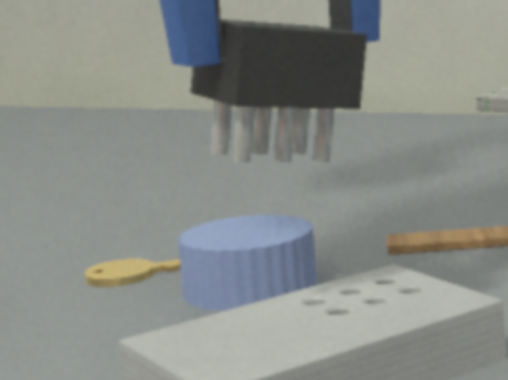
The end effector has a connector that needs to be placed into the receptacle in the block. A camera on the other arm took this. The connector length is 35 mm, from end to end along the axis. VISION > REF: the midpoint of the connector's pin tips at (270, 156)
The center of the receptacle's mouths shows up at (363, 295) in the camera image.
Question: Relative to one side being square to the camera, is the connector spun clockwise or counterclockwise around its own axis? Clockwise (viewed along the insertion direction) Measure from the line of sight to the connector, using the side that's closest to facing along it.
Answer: counterclockwise
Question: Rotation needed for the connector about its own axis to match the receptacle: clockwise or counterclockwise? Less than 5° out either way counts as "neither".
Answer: neither
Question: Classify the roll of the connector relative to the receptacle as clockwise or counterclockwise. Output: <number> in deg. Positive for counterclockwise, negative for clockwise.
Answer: -0.5
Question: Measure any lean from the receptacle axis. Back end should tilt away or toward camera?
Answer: toward
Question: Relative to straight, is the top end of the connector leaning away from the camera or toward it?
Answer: It leans 2.6 degrees away from the camera.
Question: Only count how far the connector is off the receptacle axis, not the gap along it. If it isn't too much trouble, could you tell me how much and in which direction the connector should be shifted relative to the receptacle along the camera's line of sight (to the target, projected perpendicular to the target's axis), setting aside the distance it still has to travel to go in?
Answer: 8 mm away from the camera
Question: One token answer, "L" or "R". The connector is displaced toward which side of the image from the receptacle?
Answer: L
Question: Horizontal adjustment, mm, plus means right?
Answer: 22 mm
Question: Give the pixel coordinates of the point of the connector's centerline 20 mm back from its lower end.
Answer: (277, 81)
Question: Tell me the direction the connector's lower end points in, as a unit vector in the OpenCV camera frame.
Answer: [-0.10, 0.99, 0.08]
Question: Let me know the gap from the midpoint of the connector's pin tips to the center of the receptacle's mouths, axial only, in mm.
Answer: 42
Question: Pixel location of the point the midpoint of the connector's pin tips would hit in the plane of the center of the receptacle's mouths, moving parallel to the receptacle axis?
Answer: (283, 311)
